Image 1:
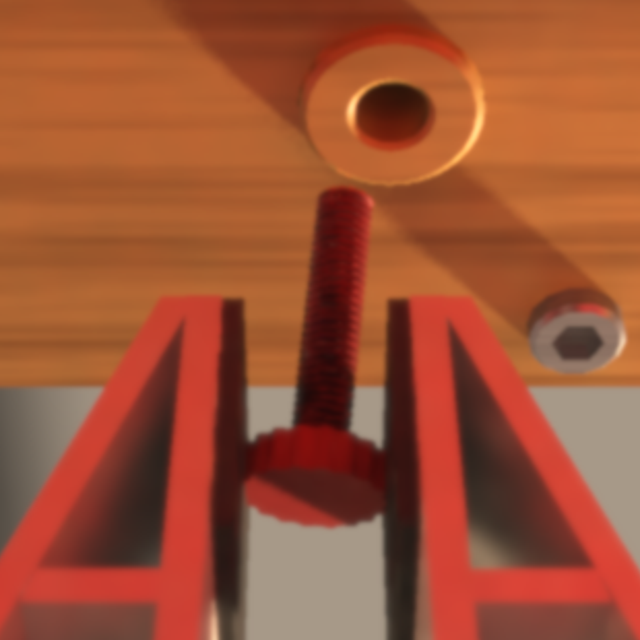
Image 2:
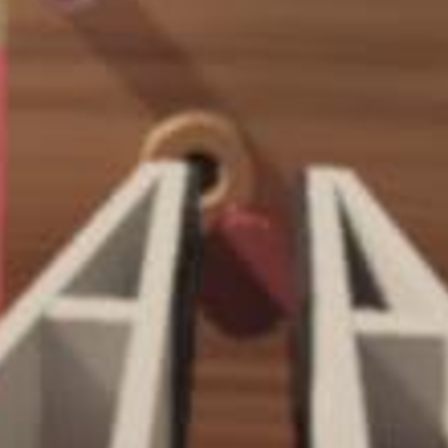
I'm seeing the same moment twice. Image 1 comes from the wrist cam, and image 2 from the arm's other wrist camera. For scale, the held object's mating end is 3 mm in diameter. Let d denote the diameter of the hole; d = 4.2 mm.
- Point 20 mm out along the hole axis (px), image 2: (183, 332)
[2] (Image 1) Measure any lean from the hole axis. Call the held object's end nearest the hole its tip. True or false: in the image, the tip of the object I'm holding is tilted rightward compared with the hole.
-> True
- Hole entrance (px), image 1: (391, 116)
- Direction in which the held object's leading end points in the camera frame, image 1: [0.10, -0.88, 0.47]
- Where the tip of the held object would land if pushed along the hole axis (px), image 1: (343, 120)
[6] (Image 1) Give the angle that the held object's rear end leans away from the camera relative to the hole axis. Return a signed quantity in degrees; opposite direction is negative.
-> 18
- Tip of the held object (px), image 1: (345, 200)
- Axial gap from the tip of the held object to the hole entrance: 7.0 mm
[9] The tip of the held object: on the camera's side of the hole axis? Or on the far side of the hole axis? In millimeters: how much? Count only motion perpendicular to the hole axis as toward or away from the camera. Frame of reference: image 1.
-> Far side, 0.2 mm
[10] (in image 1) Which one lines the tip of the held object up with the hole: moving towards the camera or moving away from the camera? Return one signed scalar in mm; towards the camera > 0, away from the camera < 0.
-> 0.2
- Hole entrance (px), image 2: (198, 176)
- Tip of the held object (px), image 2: (226, 221)
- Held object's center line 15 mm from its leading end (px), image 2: (243, 272)
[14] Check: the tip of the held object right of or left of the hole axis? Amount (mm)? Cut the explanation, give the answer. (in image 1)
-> Left, 2.7 mm
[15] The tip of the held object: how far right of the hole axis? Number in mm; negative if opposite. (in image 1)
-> -2.7
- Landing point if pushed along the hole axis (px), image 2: (229, 174)
